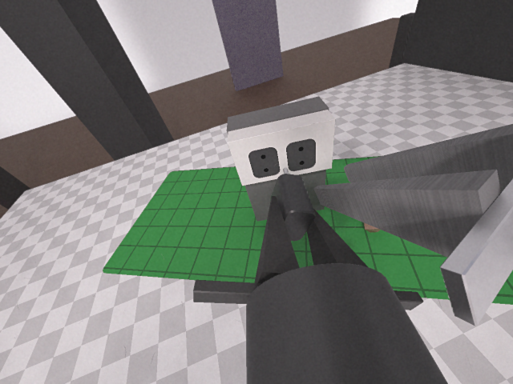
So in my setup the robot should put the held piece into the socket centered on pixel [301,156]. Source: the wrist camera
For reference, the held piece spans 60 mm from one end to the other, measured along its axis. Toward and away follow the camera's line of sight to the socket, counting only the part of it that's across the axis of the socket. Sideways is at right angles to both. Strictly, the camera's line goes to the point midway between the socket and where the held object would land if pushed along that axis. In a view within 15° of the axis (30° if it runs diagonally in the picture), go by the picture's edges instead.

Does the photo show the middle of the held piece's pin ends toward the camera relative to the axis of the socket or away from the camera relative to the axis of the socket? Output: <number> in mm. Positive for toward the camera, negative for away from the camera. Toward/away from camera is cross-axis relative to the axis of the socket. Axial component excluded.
12
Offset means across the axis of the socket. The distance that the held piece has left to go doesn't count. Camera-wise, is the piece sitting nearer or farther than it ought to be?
nearer
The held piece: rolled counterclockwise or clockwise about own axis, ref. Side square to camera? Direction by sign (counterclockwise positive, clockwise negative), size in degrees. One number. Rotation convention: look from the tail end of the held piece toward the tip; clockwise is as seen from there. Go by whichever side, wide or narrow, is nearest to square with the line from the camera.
-27
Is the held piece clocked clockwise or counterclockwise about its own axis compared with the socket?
clockwise
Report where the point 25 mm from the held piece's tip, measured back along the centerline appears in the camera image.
(286, 194)
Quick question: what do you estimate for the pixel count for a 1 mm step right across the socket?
0.9
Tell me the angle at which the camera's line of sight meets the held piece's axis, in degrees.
41 deg
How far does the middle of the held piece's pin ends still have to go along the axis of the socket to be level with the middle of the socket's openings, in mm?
37 mm
